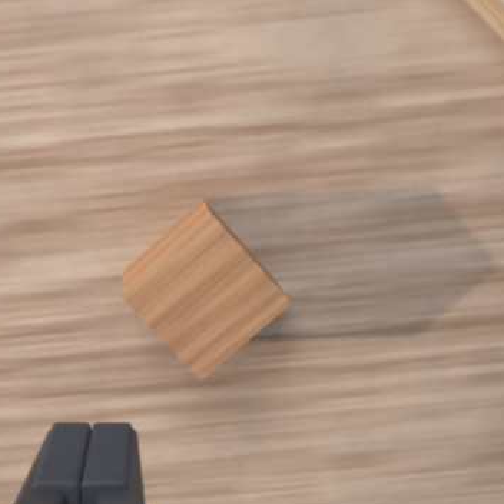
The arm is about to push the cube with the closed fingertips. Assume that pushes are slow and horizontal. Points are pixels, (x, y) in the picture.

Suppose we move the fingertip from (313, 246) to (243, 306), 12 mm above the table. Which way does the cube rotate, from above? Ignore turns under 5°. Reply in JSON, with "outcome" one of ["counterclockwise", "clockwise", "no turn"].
{"outcome": "clockwise"}
